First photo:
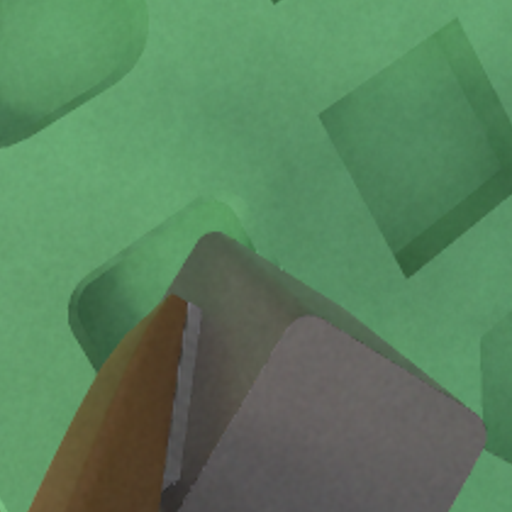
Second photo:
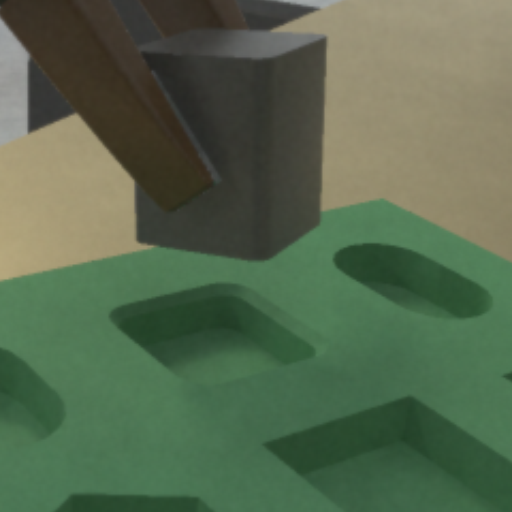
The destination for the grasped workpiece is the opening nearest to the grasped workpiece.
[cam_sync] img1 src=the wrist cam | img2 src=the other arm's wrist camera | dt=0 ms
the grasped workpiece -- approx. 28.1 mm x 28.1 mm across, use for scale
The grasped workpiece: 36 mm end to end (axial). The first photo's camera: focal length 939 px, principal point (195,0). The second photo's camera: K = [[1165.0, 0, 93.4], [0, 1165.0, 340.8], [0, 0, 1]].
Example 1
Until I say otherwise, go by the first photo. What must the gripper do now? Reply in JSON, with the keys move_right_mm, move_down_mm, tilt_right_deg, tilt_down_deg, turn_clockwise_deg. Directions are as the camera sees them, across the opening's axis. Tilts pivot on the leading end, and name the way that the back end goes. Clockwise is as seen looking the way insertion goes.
{"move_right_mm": 2.1, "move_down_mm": 0.7, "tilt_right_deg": 6, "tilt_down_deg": -5, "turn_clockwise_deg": 27}
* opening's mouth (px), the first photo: (196,324)
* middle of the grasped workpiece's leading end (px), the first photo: (234,356)
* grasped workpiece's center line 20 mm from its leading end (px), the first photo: (282,418)
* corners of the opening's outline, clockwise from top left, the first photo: (69,302), (226,191), (312,344), (165,463)
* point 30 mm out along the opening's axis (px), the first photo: (276,380)
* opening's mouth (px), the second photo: (216,329)
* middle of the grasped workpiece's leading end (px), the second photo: (229,231)
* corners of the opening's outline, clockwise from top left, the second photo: (110,313), (233,283), (327,346), (197,383)
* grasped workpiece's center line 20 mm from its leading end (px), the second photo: (229,129)
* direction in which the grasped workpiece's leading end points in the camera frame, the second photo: [0.04, 0.92, 0.39]
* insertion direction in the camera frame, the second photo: [-0.04, 0.87, 0.48]
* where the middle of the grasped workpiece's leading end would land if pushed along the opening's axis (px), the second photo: (219,324)
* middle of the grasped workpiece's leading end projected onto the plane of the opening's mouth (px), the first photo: (184,321)
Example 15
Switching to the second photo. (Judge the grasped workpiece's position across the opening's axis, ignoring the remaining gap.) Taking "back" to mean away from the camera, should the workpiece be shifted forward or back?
forward
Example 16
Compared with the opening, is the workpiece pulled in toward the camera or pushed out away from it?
Pushed out
